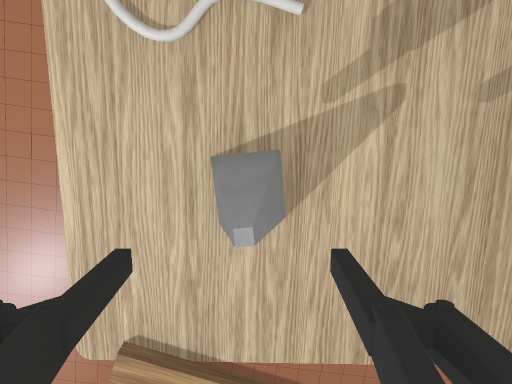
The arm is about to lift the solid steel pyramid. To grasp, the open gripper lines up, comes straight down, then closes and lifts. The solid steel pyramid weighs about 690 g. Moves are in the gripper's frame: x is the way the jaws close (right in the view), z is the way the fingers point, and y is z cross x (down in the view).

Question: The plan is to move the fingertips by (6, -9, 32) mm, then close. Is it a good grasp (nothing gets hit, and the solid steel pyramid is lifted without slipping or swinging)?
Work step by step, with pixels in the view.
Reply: Open fingertips: (165, 216) and (330, 215)
Their height above the table: 77 mm
Way in: clear.
The fingers overlap it by 23 mm from their tips.
Width at the pads: 18 mm
Once gripped, the pads press on it about 10° from head-on.
Weight: about 690 g
Center of mass: (247, 197), 3 mm horizontally from the middle of where it's gripped
The pads can hold that.
Answer: Yes.
